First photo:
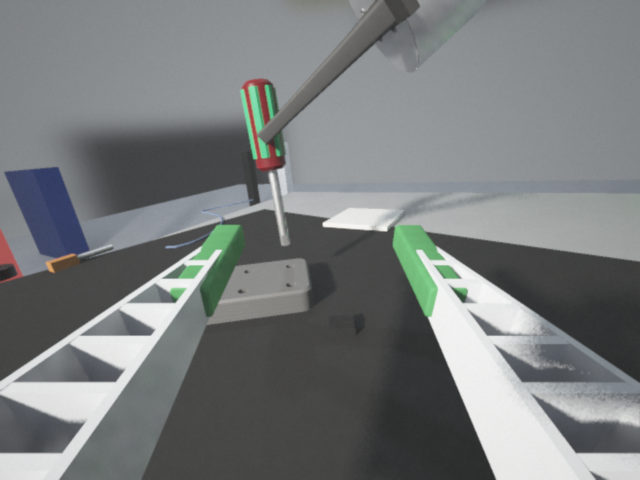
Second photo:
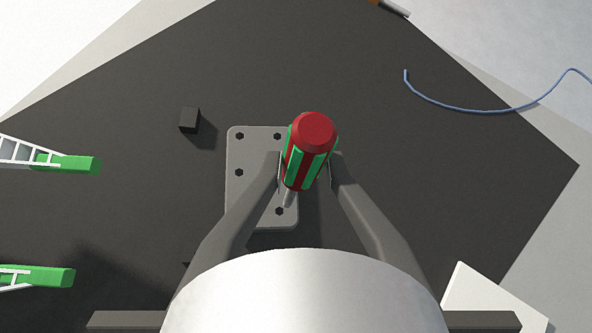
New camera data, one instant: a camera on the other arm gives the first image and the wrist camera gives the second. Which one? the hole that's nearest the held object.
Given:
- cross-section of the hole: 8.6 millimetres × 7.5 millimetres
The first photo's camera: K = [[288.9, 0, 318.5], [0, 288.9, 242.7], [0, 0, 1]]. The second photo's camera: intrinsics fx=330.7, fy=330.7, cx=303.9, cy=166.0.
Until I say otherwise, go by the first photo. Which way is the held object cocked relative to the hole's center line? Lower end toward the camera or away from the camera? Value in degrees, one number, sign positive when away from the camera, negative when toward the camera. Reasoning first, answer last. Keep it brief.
If it were straight, the held object would be seen about 71° from end-on
It's seen about 72° from end-on
Its back end leans 72 - 71 = 1° away from the camera, so its lower end points toward the camera
=> -1

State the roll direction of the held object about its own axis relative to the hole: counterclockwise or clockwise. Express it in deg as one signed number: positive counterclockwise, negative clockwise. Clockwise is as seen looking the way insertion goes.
9

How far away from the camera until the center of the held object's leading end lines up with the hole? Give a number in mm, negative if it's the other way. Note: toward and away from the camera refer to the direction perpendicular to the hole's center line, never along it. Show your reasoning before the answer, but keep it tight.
The first photo: lower end at [285, 244], hole at [290, 266]
The second photo: lower end at [286, 204], hole at [279, 211]
Let g be the gap along the axis, d the offset away from the first photo's camera, and s the offset to the right in the first photo
s ≈ -1.3 mm
In the first photo it looks 19.1 mm out along the axis: 0.92 g + 0.4 d = 19.1
In the second photo it looks 4.3 mm across the axis (right is positive): 0.94 d + 0.35 s = 4.3
Solving: g = 18.6 mm, d = 5.1 mm
=> -5.1
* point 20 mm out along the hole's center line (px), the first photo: [287, 244]
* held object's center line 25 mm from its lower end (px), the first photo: [280, 217]
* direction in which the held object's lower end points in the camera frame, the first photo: [0.13, 0.94, 0.32]
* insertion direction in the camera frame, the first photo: [0.09, 0.94, 0.33]
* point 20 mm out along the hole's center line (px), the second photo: [281, 205]
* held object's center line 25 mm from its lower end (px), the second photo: [290, 194]
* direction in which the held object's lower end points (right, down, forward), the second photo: [-0.16, 0.39, 0.91]
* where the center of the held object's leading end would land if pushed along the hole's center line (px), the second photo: [285, 209]
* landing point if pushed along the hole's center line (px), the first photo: [288, 264]

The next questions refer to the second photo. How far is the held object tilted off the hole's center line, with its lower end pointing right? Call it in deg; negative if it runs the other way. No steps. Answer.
-1
